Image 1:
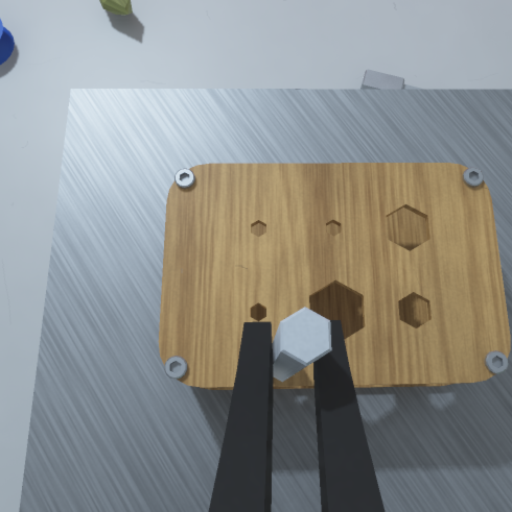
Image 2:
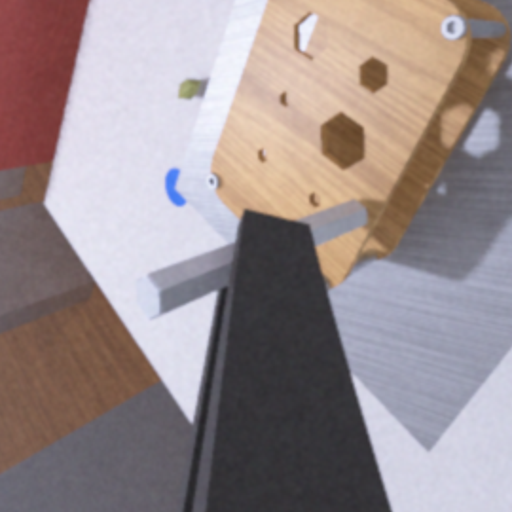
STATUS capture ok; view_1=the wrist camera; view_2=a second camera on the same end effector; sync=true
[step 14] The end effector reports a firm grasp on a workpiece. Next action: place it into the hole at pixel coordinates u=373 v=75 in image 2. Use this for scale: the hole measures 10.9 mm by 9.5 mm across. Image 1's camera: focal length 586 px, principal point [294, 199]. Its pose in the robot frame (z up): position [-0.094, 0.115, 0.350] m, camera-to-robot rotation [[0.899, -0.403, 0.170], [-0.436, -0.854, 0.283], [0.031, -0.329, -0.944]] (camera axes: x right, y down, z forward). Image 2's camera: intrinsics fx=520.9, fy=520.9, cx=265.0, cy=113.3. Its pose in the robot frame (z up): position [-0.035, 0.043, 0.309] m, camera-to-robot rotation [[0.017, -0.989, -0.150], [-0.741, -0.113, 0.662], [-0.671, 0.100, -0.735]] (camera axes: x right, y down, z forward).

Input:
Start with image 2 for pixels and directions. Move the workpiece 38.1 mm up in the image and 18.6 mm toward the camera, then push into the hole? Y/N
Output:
Yes. It's already straight, so go ahead.
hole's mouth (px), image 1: [414, 310]
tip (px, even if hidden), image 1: [281, 364]
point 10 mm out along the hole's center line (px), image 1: [422, 304]
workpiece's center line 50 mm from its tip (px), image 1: [294, 349]
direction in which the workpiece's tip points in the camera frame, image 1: [-0.07, 0.33, 0.94]
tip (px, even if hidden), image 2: [355, 213]
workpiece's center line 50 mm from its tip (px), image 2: [241, 259]
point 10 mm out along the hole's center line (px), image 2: [354, 76]
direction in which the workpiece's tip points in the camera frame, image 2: [0.66, -0.07, 0.75]
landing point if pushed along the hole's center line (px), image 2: [358, 212]
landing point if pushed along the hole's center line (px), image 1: [281, 365]
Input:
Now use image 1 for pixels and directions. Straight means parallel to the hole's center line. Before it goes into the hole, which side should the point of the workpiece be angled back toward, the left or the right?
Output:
It should be angled back toward the right.
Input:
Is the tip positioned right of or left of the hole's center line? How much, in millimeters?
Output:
left, 39.3 mm
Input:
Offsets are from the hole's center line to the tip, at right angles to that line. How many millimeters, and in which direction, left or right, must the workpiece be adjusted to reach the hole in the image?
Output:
39.3 mm, right
